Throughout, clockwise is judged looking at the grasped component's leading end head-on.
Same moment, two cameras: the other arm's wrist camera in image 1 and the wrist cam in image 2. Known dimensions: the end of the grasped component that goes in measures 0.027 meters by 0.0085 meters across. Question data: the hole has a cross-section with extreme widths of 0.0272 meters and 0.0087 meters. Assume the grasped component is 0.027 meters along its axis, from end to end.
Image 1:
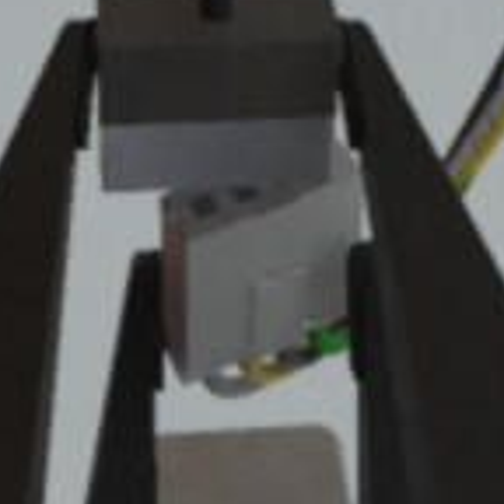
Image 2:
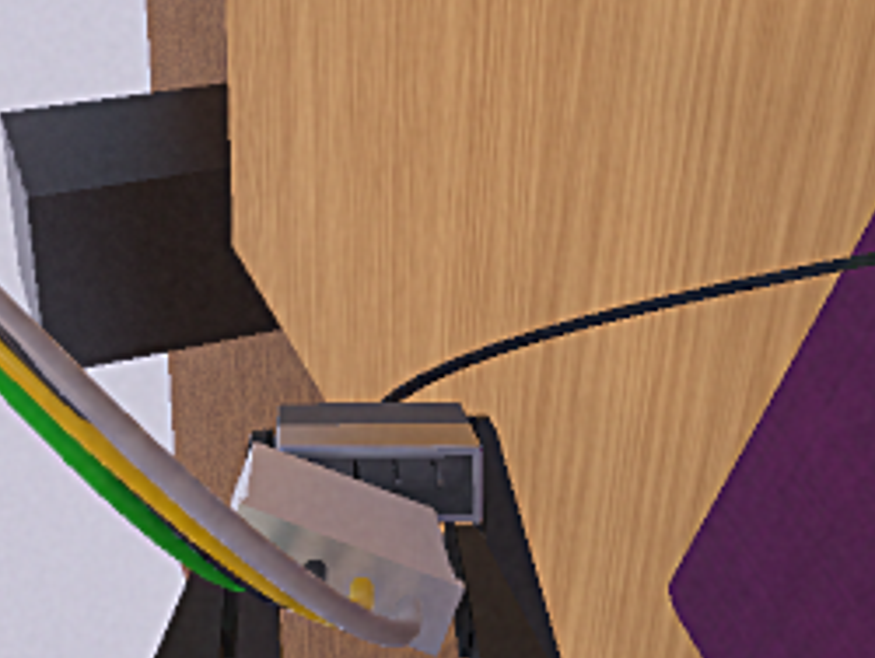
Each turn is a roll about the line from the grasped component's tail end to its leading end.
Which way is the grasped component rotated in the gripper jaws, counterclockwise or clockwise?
counterclockwise
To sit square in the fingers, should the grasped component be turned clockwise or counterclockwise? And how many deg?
21.7 deg clockwise
